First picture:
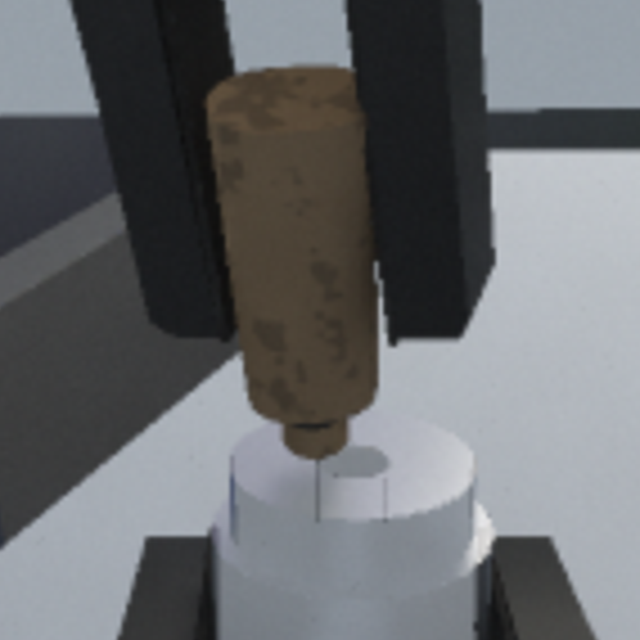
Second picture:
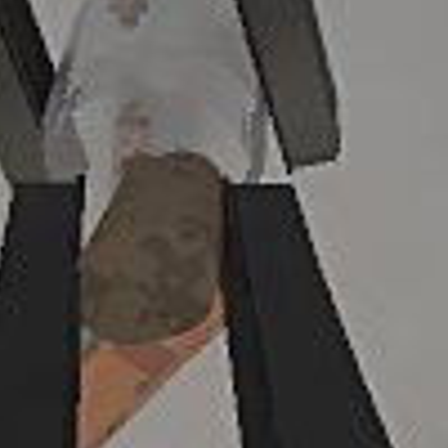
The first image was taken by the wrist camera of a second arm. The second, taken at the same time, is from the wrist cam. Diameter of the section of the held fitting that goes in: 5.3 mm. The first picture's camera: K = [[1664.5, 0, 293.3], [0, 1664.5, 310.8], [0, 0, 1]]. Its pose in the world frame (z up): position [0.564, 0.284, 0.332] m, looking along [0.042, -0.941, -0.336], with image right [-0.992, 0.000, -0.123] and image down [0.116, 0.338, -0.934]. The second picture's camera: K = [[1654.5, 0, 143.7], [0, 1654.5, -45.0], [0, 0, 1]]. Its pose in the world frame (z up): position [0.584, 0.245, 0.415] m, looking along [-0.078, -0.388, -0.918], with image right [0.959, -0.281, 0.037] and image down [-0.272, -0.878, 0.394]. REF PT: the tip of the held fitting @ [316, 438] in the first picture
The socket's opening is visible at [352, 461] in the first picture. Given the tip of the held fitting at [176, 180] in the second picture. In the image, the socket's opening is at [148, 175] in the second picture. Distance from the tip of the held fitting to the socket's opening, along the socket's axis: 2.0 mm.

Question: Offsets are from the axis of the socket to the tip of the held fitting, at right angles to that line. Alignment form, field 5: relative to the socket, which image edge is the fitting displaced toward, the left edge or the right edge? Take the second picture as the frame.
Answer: Right edge
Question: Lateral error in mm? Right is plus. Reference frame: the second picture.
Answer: 3 mm
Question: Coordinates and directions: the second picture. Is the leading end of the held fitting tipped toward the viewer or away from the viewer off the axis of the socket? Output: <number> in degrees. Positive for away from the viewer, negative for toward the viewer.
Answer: 16
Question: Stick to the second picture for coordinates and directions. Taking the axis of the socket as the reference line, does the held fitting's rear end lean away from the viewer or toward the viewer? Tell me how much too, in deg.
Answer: 16° toward
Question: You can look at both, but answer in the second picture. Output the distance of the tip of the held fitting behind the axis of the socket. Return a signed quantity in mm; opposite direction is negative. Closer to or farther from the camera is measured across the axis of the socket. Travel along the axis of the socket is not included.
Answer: -1
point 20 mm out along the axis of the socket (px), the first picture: [356, 220]
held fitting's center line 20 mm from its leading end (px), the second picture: [156, 244]
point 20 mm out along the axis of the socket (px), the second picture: [128, 298]
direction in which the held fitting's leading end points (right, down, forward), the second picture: [0.10, -0.13, 0.99]
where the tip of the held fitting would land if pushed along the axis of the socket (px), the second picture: [177, 169]
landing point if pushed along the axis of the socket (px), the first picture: [315, 461]
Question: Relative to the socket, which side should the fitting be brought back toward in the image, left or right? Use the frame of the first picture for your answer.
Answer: Right
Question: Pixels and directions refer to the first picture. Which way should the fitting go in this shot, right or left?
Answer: It should go right.
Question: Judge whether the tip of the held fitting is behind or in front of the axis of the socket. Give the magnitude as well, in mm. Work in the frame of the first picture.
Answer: 0 mm
